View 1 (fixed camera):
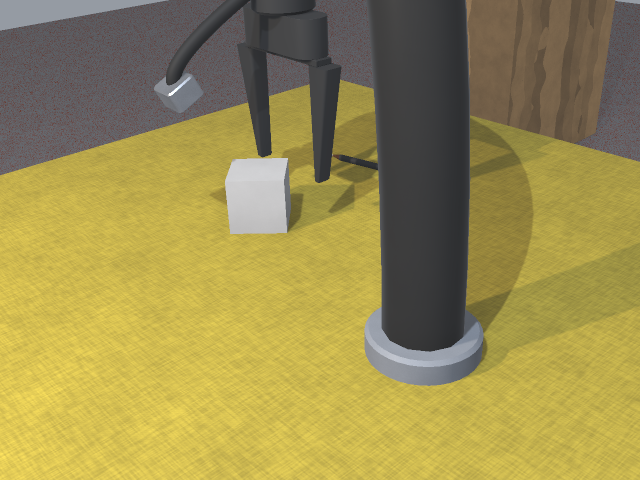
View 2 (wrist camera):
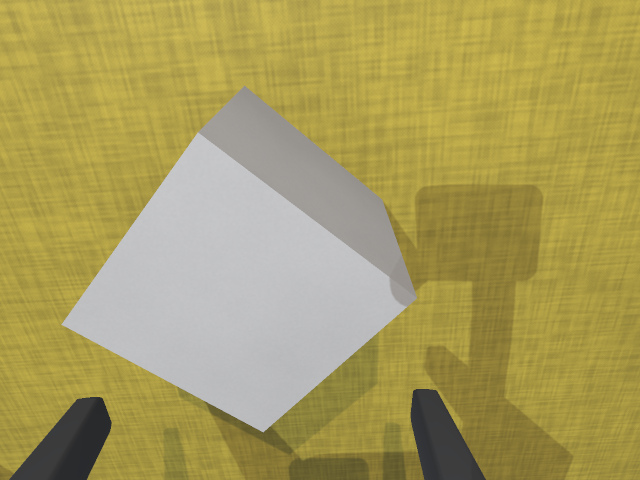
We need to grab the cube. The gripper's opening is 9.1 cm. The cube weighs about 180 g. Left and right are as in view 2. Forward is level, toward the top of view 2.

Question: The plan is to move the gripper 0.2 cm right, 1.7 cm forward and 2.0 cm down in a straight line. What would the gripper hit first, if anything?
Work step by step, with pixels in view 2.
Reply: Path of the gripper's tip: (259, 407) to (270, 320)
Height above the table: 4.7 cm to 2.7 cm
Nothing is in the way.
Answer: Nothing
